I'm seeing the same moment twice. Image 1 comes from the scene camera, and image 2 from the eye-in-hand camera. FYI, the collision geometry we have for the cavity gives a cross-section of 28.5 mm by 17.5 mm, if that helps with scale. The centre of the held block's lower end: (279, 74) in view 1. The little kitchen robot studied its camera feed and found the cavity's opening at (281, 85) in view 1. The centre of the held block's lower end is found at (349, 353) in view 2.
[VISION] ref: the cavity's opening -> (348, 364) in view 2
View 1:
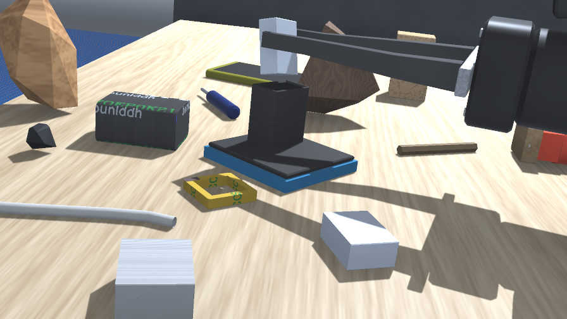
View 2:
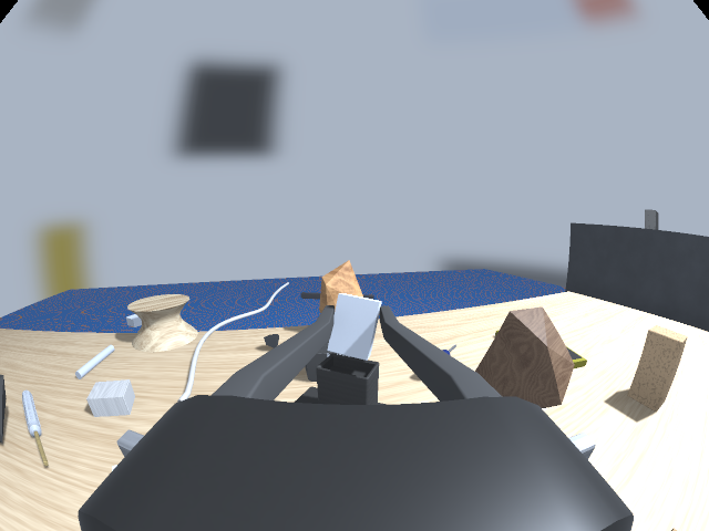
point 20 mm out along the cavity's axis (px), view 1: (284, 54)
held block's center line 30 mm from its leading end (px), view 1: (278, 27)
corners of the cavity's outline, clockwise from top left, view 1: (256, 84), (286, 80), (305, 86), (275, 90)
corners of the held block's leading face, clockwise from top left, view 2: (327, 350), (333, 347), (370, 356), (367, 360)
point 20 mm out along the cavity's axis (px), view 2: (347, 334)
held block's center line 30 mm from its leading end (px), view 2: (359, 305)
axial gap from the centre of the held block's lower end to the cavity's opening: 6.5 mm
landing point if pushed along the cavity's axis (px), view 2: (349, 363)
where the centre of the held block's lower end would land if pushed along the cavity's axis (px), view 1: (278, 84)
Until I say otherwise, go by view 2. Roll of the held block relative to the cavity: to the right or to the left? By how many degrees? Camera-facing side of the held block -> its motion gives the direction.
right, 10°
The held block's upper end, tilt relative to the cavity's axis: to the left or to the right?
right
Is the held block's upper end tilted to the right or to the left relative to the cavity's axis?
right
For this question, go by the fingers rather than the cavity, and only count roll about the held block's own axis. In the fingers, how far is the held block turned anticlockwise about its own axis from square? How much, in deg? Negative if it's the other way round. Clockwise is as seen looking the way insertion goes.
-11
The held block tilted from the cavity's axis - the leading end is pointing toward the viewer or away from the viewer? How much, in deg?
toward, 12°
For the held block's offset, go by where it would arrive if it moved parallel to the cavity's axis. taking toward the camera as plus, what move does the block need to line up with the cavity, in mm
+2.2 mm
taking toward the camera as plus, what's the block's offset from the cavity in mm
-2.2 mm
